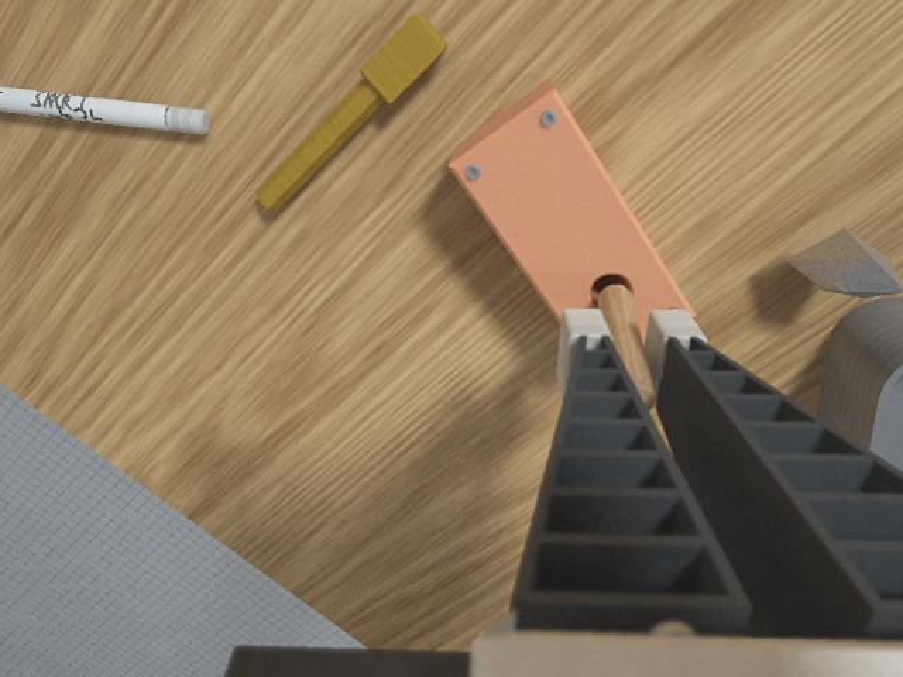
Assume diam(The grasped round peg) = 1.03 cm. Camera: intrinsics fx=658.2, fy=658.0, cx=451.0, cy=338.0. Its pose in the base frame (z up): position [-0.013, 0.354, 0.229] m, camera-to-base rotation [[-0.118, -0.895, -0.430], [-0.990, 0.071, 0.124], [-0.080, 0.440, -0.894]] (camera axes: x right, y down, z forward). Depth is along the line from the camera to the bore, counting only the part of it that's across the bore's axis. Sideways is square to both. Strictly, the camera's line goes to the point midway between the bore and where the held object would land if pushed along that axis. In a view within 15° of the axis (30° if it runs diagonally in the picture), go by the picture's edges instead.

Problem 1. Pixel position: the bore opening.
(610, 293)
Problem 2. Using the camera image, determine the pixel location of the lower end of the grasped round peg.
(615, 300)
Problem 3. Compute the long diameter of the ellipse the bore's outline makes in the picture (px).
40 px
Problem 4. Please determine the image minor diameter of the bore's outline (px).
36 px
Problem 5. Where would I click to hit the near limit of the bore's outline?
(604, 276)
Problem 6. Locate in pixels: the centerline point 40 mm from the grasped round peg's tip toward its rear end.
(623, 354)
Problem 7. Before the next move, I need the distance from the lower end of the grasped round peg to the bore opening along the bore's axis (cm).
0.29 cm
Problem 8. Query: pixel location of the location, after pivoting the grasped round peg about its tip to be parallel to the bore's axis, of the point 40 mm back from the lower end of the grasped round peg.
(637, 361)
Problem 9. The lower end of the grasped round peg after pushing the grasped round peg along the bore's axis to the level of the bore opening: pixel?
(613, 296)
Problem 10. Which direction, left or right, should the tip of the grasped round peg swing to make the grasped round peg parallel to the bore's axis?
Left
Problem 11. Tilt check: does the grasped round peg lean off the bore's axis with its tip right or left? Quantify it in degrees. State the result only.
Right, 4°
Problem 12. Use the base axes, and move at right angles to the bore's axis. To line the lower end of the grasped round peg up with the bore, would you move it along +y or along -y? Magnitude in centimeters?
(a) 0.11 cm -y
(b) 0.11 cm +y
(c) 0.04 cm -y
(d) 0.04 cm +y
b
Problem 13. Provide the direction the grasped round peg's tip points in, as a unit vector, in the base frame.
[-0.05, -0.08, -1.00]
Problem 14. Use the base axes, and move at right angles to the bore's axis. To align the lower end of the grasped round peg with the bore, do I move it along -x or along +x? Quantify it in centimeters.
+x, 0.12 cm
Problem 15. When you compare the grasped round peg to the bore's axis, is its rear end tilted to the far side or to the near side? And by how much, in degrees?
Near side, 4°
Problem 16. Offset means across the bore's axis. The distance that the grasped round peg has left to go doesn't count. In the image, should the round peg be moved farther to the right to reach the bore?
No
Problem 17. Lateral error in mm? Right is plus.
0.7 mm
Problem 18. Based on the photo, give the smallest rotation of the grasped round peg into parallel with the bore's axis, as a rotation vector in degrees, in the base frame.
[5, -3, 0]
